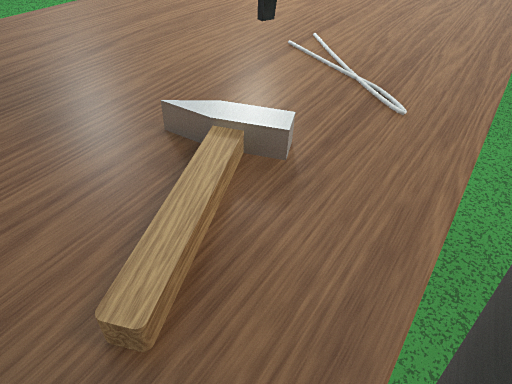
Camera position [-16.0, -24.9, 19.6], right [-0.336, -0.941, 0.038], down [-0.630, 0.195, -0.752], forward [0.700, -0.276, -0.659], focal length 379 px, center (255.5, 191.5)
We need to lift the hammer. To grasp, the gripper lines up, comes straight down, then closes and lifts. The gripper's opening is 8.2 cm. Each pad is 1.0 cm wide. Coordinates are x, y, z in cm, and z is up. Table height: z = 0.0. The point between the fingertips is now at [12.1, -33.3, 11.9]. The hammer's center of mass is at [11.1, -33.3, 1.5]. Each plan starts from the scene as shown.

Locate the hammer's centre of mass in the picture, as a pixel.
[234, 133]

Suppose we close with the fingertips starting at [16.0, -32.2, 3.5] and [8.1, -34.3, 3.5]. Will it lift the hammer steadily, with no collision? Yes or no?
No

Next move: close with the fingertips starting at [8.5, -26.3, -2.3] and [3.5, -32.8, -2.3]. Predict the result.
A finger hits the table on the way in.
